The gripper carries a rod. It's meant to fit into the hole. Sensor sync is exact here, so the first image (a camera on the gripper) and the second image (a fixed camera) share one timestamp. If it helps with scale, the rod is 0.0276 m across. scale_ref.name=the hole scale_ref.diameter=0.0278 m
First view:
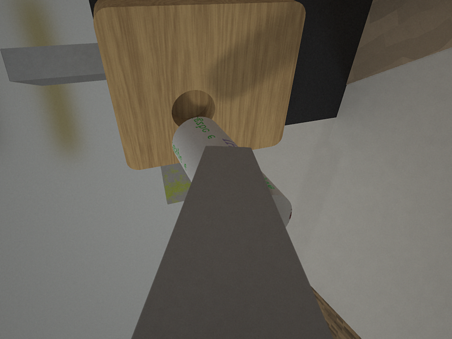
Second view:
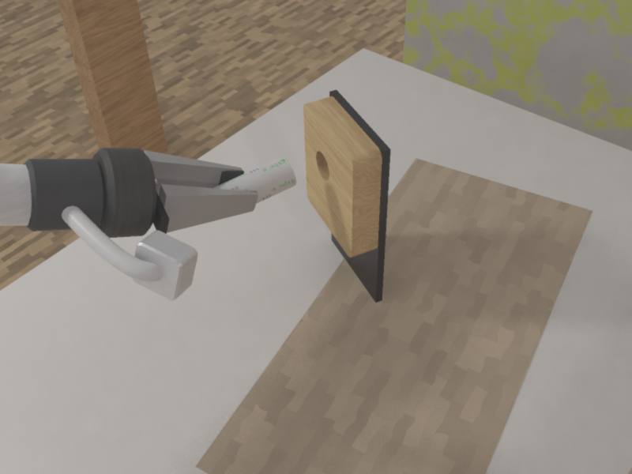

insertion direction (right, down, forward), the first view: [-0.32, -0.62, 0.72]
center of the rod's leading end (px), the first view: (197, 140)
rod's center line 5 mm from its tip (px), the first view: (200, 145)
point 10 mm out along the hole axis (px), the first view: (197, 119)
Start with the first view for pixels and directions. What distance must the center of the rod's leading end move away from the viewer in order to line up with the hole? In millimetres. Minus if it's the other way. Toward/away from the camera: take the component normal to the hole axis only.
2.7
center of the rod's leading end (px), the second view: (288, 171)
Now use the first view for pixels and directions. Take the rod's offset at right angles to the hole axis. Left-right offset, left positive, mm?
5.7 mm
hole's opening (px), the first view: (193, 111)
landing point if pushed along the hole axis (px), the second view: (322, 160)
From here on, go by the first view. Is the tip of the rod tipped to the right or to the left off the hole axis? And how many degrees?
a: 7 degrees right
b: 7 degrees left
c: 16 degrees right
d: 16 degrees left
b
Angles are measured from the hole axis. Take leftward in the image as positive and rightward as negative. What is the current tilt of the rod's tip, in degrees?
7°
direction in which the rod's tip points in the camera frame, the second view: [0.87, -0.42, 0.27]
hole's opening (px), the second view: (322, 166)
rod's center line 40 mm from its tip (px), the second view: (248, 189)
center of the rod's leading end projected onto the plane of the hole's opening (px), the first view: (183, 111)
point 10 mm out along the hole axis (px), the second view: (312, 169)
